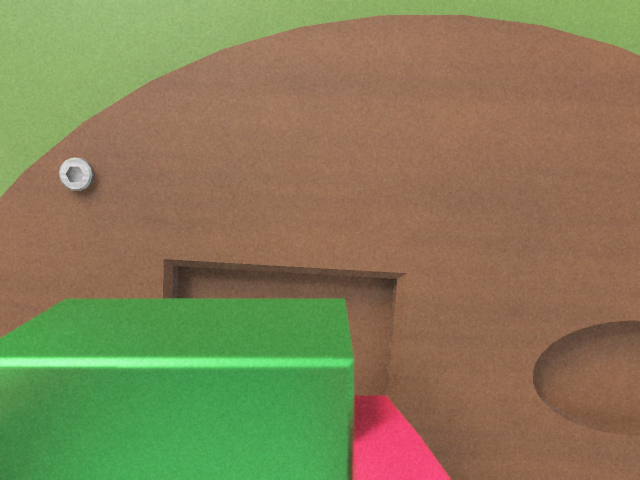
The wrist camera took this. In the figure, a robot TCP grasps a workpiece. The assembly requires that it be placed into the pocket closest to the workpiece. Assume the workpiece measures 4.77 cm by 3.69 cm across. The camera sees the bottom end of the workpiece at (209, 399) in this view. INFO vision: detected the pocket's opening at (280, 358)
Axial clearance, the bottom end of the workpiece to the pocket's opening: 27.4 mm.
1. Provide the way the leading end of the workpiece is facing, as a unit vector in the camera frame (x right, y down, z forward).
[0.00, -0.15, 0.99]
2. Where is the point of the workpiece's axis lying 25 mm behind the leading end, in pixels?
(176, 472)
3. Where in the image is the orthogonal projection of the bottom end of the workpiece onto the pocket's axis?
(270, 410)
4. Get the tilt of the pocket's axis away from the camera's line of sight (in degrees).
20 degrees
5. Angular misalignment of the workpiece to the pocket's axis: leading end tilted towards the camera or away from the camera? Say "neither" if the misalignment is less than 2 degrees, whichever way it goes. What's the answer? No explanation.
neither
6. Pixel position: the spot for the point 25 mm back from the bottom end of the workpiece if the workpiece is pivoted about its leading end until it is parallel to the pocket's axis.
(177, 472)
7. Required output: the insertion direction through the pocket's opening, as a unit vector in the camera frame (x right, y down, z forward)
[0.00, -0.15, 0.99]
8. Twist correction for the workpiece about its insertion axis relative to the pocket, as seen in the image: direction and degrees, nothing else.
clockwise 3°
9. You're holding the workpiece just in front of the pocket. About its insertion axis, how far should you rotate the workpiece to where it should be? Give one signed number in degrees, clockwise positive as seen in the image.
+3°
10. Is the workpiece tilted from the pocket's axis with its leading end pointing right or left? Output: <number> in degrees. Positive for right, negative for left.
0
